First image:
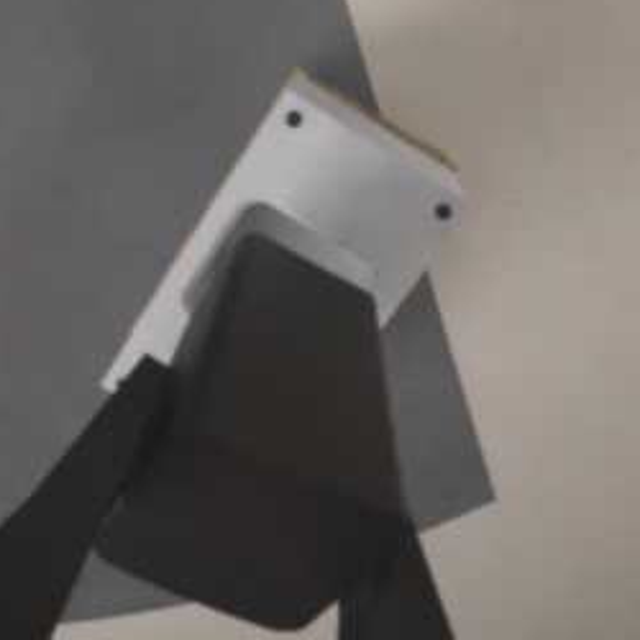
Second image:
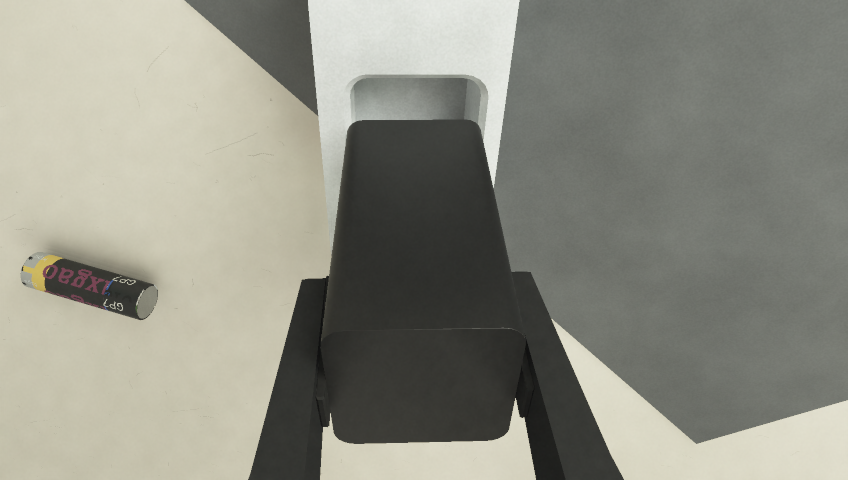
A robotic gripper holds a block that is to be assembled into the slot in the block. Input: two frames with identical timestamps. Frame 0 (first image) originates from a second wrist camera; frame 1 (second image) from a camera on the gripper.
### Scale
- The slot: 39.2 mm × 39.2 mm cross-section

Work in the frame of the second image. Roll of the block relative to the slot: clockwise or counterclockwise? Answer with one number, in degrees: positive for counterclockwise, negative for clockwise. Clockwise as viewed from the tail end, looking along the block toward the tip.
1.2
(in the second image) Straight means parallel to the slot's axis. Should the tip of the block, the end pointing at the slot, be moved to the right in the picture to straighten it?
No
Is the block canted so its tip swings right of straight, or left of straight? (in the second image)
Right
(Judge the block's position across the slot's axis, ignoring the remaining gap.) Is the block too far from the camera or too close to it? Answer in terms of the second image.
Too far from the camera, by 1 mm.
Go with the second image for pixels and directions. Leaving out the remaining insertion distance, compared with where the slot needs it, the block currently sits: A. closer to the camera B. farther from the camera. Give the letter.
B
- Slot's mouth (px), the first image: (278, 291)
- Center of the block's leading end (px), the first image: (277, 321)
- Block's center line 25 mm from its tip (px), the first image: (269, 377)
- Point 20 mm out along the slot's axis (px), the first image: (270, 326)
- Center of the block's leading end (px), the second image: (414, 176)
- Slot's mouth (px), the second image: (415, 139)
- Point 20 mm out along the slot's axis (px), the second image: (418, 176)
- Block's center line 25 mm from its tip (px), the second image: (416, 231)
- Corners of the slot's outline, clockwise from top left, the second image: (348, 80), (483, 81), (471, 190), (354, 191)
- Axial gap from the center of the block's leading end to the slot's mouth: 18 mm
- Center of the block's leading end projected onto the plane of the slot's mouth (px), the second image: (411, 143)
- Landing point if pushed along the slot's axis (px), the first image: (284, 290)
